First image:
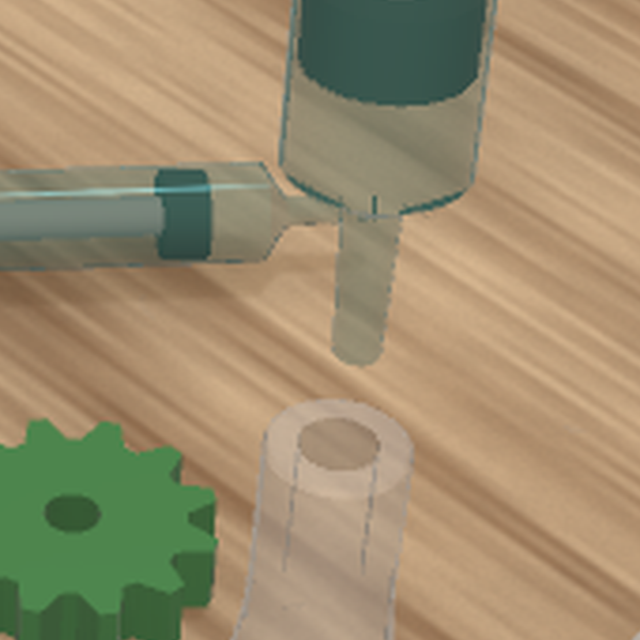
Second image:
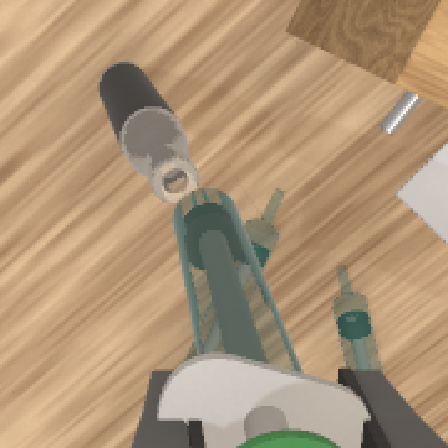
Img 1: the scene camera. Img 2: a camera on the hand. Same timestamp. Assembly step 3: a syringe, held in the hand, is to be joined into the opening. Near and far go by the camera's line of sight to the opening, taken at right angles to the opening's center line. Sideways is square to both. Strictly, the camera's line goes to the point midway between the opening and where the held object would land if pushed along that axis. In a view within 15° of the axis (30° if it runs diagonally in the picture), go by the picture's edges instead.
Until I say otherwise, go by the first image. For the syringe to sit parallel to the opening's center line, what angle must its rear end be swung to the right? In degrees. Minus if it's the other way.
1.0
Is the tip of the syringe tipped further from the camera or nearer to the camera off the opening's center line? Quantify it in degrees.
5.3° nearer
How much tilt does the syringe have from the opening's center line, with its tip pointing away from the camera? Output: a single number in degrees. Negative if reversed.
-5.3
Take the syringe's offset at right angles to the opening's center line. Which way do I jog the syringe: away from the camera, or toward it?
away
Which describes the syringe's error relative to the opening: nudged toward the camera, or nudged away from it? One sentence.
It's nudged toward the camera.
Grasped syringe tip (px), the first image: (356, 352)
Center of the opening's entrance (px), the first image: (338, 444)
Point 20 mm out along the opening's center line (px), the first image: (366, 222)
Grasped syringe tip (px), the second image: (198, 196)
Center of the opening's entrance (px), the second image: (175, 181)
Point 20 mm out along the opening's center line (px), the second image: (190, 208)
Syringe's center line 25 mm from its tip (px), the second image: (210, 235)
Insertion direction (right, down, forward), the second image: [-0.09, -0.38, 0.92]
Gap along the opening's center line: 11 mm
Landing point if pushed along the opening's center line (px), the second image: (189, 181)
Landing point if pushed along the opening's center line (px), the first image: (341, 474)
